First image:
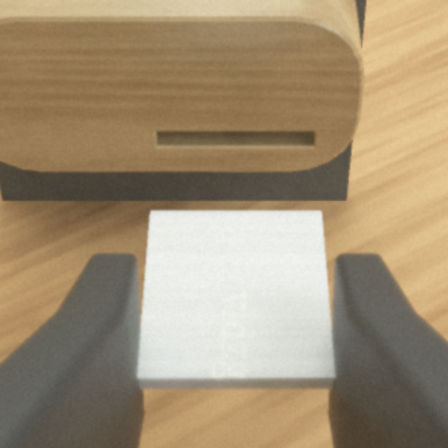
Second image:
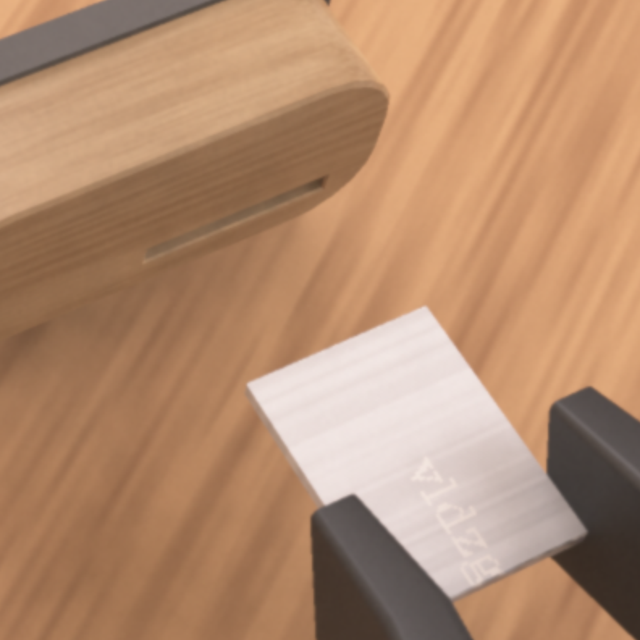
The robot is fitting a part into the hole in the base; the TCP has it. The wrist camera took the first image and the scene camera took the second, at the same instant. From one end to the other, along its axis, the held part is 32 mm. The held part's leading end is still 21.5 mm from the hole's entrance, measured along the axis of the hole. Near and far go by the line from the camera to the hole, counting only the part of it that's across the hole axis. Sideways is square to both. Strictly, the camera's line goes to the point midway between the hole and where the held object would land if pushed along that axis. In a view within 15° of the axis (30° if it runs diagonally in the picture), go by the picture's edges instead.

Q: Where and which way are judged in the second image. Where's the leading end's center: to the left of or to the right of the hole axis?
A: Right
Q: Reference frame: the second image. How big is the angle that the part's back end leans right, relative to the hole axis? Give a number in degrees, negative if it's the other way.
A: 1
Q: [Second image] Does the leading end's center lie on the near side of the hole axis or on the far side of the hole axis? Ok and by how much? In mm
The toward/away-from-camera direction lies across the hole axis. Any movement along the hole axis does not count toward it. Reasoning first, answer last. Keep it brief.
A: The second image: leading end at (335, 348), hole at (236, 218)
The first image: leading end at (235, 215), hole at (235, 139)
Let g be the gap along the axis, d the offset away from the second image's camera, and s the offset to the right in the second image
s ≈ 1.4 mm
In the second image it looks 18.5 mm out along the axis: 0.92 g + 0.4 d = 18.5
In the first image it looks 10.6 mm out along the axis: 0.61 g + 0.72 d - 0.33 s = 10.6
Solving: g = 21.3 mm, d = -2.6 mm
Answer: Near side, 2.6 mm
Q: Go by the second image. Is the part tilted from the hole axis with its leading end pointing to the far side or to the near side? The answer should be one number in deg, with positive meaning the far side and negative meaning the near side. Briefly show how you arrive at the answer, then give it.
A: If it were straight, the part would be seen about 71° from end-on
It's seen about 69° from end-on
Its back end leans 71 - 69 = 2° to the near side, so its leading end points to the far side
Answer: 2
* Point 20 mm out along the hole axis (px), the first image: (235, 226)
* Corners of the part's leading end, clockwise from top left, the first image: (150, 210), (321, 209), (320, 221), (151, 221)
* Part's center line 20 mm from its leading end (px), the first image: (236, 315)
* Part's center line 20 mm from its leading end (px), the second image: (431, 490)
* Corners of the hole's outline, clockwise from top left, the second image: (147, 249), (326, 176), (322, 188), (145, 262)
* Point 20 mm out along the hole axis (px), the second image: (322, 351)
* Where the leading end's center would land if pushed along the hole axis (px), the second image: (241, 204)
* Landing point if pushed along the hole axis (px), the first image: (235, 122)
